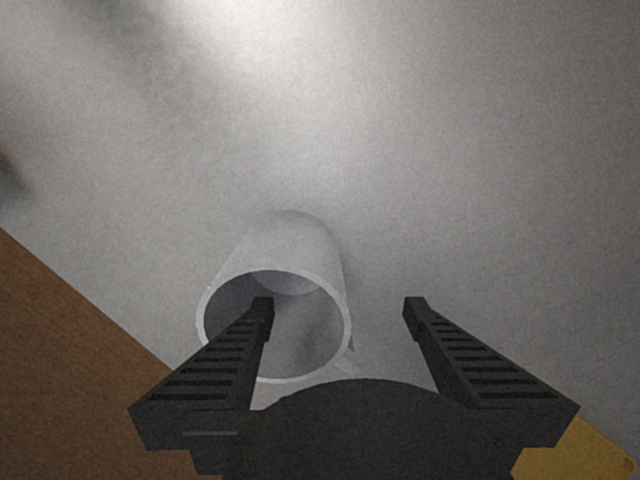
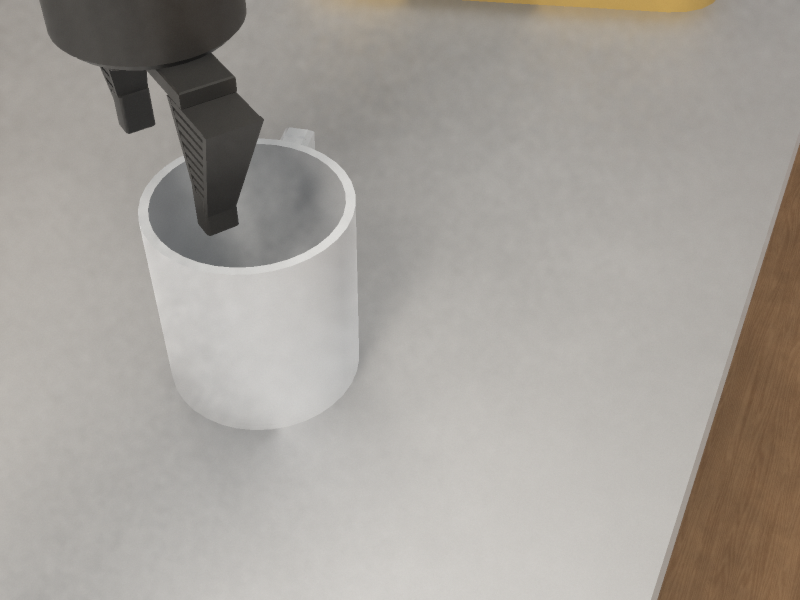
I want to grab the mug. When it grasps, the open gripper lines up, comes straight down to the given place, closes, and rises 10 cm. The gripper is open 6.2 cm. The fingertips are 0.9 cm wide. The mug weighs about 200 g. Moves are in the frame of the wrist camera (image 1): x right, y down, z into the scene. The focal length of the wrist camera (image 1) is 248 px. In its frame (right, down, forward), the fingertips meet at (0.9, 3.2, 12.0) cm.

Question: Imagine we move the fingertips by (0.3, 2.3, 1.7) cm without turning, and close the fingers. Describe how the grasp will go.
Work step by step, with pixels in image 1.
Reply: Open fingertips: (285, 340) and (398, 340)
Their height above the table: 7.4 cm
Way in: clear.
The fingers overlap it by 0.8 cm from their tips.
Width at the pads: 0.7 cm
Once gripped, the pads press on it head-on.
Weight: about 200 g
Center of mass: (292, 284), 3.1 cm horizontally from the middle of where it's gripped
The pads can hold that.
Answer: It's held firmly, and lifts cleanly.
